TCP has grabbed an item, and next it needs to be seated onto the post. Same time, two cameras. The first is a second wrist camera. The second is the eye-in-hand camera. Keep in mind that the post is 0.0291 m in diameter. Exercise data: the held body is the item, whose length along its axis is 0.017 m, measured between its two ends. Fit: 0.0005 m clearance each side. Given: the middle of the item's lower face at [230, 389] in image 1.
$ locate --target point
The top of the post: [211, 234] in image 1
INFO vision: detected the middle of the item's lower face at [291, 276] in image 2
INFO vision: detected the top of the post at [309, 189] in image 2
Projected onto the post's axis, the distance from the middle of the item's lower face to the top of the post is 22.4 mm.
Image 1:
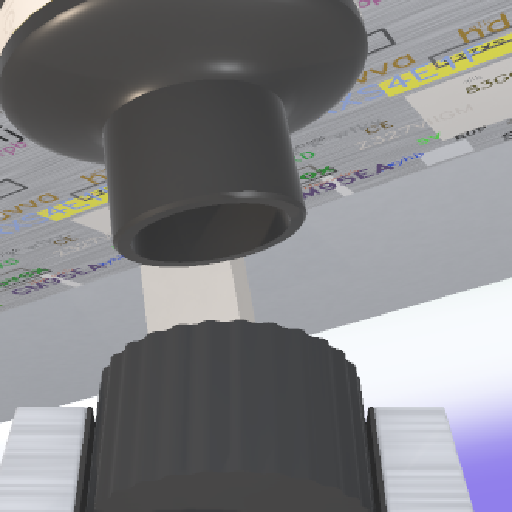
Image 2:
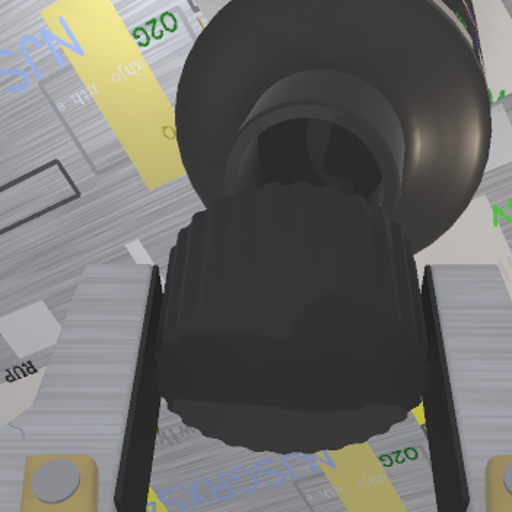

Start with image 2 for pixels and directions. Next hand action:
Swing the item's back end 13 degrees left and 14 degrees closer to the camera, pivoting on its leading end. Shift the item 1.7 mm left and 3.0 mm closer to the camera. Then push it straight on.

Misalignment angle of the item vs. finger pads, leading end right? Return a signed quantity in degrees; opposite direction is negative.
0
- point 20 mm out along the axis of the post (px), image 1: [233, 374]
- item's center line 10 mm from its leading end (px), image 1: [230, 466]
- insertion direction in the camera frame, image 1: [-0.16, -0.84, 0.51]
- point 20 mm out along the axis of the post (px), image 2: [288, 246]
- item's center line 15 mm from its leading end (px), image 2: [291, 364]
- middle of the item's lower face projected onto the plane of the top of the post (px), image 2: [314, 208]
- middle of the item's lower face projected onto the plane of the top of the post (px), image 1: [205, 227]
